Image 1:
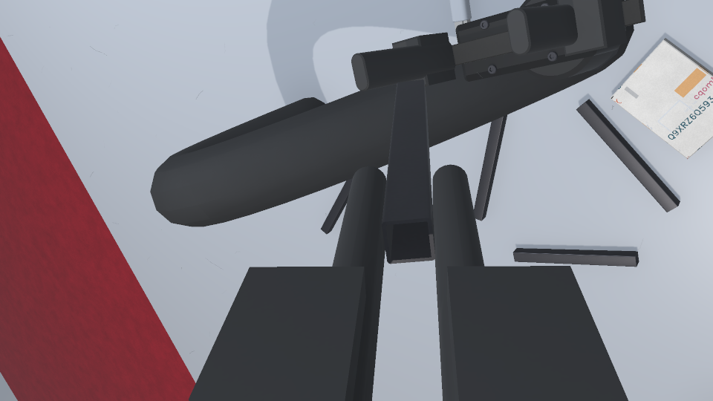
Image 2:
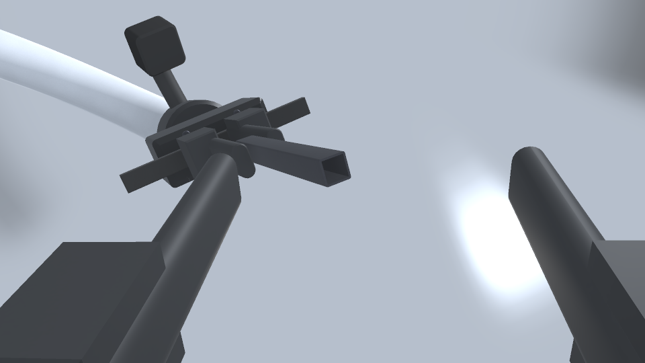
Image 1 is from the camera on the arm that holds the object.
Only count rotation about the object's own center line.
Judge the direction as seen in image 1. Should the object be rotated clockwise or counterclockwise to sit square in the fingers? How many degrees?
Clockwise, 5°
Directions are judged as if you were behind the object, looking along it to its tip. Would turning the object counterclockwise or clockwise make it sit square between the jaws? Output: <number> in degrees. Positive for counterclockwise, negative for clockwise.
-5
